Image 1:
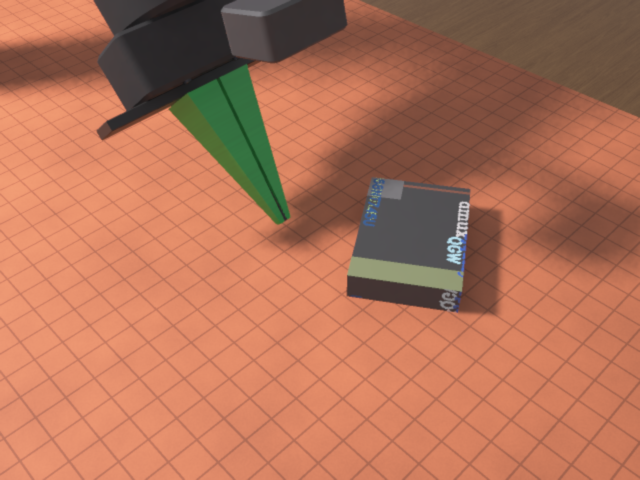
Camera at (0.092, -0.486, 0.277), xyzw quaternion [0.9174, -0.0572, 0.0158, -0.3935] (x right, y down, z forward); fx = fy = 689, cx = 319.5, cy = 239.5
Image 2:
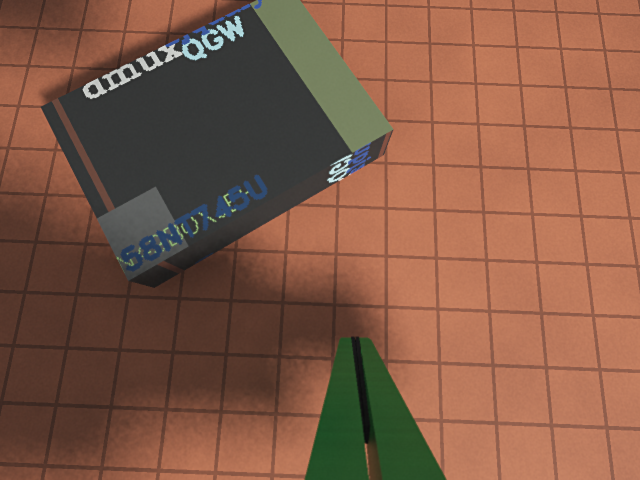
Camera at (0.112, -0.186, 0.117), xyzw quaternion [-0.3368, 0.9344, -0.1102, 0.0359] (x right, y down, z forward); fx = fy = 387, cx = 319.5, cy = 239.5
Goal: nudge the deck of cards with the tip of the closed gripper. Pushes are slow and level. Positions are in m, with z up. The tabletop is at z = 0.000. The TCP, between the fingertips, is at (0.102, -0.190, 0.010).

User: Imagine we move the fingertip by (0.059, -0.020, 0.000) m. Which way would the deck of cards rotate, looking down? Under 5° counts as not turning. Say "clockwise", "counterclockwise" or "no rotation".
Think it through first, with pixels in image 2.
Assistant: The push goes from (354, 344) to (240, 159).
In image 2, it goes mostly up.
The center of mass is at (223, 132).
The push's line passes through the center of mass.
Pushing up, through the center of mass, slides it with almost no turn.
Answer: no rotation
